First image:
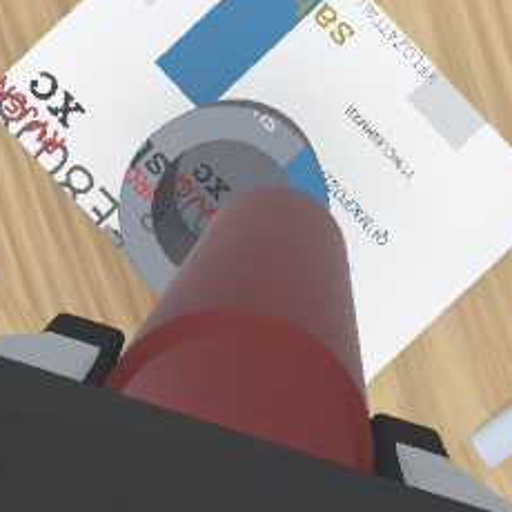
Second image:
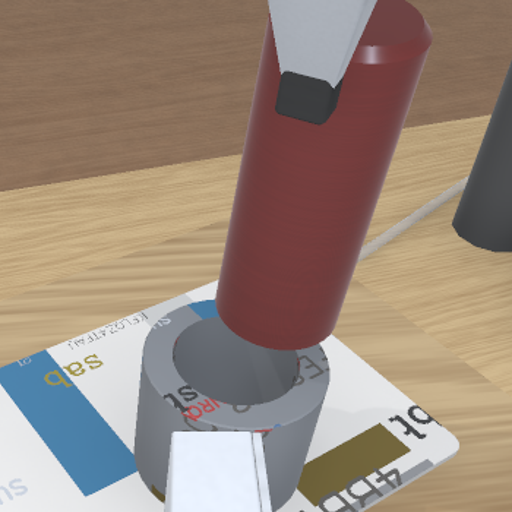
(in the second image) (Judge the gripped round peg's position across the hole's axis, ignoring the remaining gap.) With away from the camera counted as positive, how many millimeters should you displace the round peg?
-11.0 mm

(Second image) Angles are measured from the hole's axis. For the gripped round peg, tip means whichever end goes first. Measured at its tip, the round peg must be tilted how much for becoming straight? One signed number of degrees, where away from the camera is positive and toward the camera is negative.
-3°

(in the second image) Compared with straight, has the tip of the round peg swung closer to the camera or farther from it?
farther

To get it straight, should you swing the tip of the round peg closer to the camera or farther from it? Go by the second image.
closer

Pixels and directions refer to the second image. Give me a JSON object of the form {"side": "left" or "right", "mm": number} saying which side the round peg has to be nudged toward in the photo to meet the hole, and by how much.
{"side": "left", "mm": 6.5}

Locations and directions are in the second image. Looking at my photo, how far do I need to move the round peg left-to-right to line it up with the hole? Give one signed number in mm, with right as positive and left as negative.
-6.5 mm

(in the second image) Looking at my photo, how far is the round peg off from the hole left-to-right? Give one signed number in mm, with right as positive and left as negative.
+6.5 mm
